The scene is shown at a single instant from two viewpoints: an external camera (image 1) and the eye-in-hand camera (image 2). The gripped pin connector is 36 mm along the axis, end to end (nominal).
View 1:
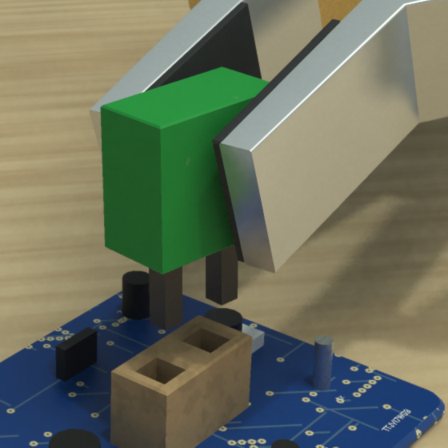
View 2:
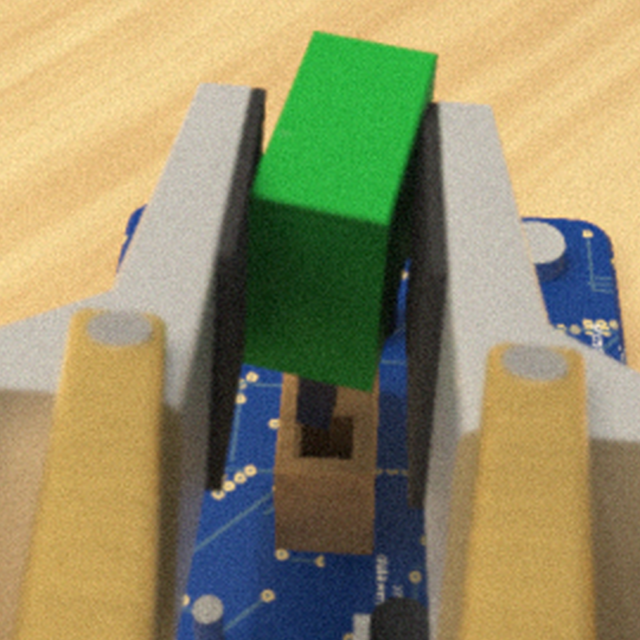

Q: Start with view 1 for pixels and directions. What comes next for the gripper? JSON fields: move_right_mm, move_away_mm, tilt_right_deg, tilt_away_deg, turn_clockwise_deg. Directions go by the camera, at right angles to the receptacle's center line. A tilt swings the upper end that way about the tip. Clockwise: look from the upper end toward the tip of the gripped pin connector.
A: {"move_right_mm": -1.5, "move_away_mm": -2.2, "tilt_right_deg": 2, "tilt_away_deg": -2, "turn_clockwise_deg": -10}
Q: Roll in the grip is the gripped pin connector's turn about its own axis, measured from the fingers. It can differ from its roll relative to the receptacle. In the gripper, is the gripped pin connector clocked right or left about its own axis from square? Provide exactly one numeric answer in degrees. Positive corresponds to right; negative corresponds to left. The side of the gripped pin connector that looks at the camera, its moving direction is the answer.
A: -10
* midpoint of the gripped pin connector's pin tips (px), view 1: (194, 310)
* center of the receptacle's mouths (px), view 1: (183, 351)
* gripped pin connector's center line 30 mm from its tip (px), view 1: (193, 132)
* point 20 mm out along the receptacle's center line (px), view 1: (187, 238)
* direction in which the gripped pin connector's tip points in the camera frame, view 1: [0.03, 0.93, 0.38]
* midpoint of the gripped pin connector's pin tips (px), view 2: (329, 369)
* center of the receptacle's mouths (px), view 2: (330, 388)
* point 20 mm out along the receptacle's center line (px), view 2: (331, 261)
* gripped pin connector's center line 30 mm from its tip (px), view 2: (345, 164)
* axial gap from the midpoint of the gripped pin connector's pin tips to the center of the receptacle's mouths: 6.3 mm
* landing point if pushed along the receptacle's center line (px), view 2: (329, 407)
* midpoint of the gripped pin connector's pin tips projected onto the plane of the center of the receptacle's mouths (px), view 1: (193, 344)
